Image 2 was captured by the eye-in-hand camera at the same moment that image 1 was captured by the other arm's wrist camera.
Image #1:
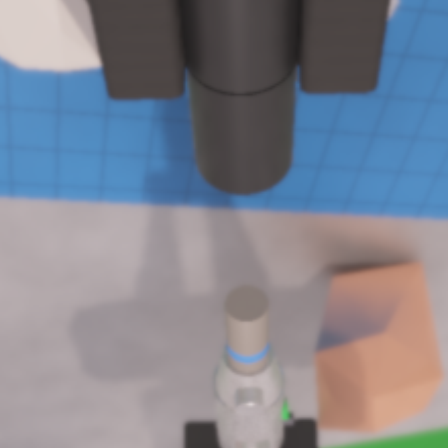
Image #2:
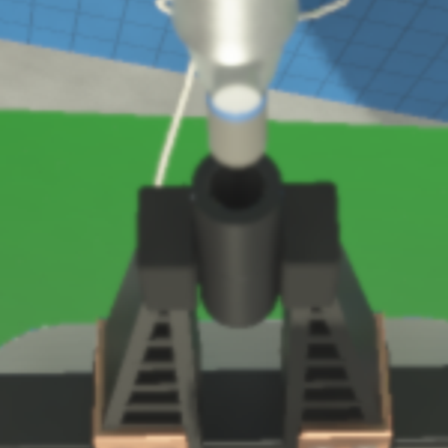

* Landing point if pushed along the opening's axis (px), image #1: (243, 202)
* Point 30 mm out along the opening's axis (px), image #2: (234, 51)
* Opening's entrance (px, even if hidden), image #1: (244, 155)
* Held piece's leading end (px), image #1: (246, 303)
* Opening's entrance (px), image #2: (236, 184)
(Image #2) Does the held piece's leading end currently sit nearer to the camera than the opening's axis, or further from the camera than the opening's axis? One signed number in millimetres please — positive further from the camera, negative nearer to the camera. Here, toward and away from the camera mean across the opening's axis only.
-7
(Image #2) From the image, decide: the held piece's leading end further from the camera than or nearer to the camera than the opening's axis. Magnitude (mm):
Nearer, 7 mm
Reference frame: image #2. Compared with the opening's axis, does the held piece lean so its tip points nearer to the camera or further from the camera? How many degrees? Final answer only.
0°
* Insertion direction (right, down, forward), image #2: [0.03, 0.39, 0.92]
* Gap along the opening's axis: 23 mm
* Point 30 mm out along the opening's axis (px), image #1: (247, 289)
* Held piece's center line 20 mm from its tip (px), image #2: (235, 38)
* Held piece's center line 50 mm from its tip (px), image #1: (250, 440)
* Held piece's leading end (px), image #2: (237, 142)
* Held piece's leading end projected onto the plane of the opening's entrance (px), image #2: (239, 233)
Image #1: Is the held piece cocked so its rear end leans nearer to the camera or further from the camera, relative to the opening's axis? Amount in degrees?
0°
